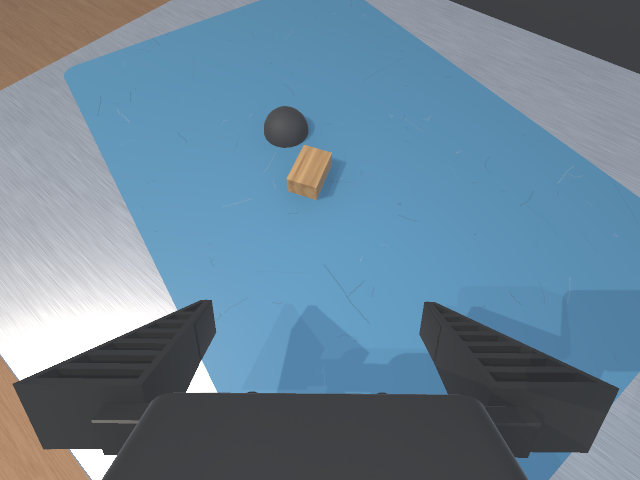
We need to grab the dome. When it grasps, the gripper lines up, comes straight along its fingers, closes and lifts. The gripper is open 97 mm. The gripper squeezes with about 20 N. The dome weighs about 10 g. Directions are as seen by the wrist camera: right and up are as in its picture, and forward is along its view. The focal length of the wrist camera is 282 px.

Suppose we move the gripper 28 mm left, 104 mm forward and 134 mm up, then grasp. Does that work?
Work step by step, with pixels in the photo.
Open fingertips: (227, 123) and (343, 124)
Their height above the table: 15 mm
Way in: clear.
The fingers overlap it by 4 mm from their tips.
They meet a corner or a slope.
That's too steep for friction to hold.
Answer: No.
